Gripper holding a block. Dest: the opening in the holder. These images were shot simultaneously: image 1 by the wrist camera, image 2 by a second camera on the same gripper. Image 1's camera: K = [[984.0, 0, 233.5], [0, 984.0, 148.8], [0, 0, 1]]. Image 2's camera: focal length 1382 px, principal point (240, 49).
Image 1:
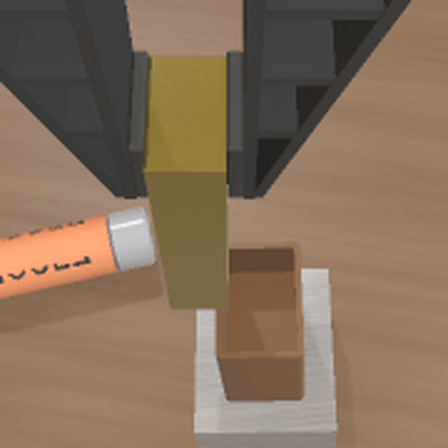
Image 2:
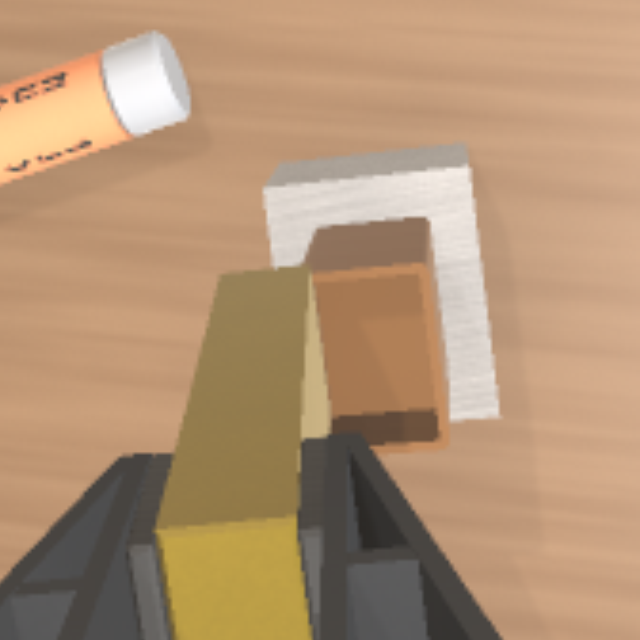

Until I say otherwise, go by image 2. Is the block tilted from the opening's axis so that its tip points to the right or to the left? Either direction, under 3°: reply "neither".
left

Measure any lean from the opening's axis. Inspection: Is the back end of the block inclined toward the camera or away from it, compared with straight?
The back end is inclined 3° away from the camera.

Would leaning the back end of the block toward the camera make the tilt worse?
No

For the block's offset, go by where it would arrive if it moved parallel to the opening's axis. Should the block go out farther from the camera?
Yes

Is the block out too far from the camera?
No
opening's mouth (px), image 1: (258, 298)
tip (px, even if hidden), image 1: (200, 265)
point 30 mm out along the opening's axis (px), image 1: (252, 239)
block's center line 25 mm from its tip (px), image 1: (196, 223)
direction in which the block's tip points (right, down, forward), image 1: [0.00, 0.44, 0.90]
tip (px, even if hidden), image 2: (275, 337)
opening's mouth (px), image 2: (372, 362)
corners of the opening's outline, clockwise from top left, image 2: (304, 284), (419, 273), (440, 440), (325, 449)
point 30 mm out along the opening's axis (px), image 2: (360, 439)
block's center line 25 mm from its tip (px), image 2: (266, 412)
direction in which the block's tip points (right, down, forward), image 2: [0.07, -0.16, 0.99]
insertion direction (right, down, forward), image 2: [0.14, -0.08, 0.99]
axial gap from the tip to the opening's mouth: 4.6 mm
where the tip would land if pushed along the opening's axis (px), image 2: (278, 328)
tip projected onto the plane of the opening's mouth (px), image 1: (202, 274)

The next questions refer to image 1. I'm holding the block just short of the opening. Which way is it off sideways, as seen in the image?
Left.

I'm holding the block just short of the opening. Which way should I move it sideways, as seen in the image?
Right.
